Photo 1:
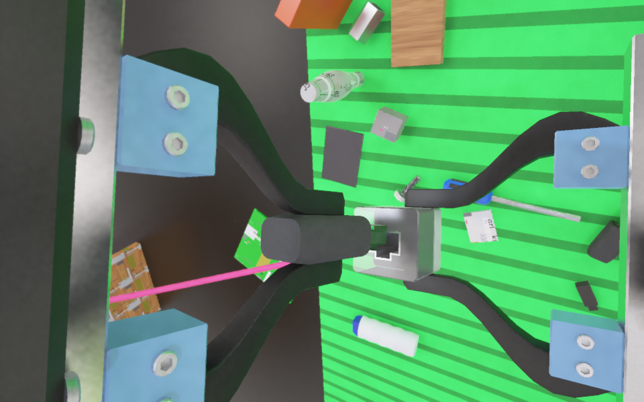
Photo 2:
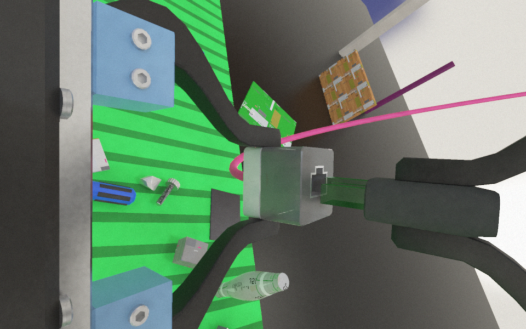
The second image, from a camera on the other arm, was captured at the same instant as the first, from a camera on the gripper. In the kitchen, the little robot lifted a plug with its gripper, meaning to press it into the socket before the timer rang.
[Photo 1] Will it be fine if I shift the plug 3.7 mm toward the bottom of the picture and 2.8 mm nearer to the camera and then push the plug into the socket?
Not yet. Swing the plug's tail end 2 degrees toward the bottom of the picture, pivoting on its tip. Then make that move, and push it straight in.
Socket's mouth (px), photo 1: (383, 242)
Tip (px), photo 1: (372, 233)
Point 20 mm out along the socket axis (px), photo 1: (353, 247)
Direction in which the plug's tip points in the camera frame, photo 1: [0.64, 0.04, 0.77]
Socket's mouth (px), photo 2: (319, 184)
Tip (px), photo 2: (326, 192)
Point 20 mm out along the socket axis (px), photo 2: (379, 188)
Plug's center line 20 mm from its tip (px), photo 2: (386, 199)
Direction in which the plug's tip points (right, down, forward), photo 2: [-0.83, -0.06, 0.56]
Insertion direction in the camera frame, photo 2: [-0.81, -0.03, 0.59]
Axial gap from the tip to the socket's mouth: 1.3 mm
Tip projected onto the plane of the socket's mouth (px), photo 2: (323, 191)
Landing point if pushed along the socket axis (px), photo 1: (374, 233)
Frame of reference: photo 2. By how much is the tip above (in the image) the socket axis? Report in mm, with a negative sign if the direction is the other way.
-2.6
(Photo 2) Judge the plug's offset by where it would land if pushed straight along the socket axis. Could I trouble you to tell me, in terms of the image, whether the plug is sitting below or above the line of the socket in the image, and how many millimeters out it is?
Below, 2.6 mm
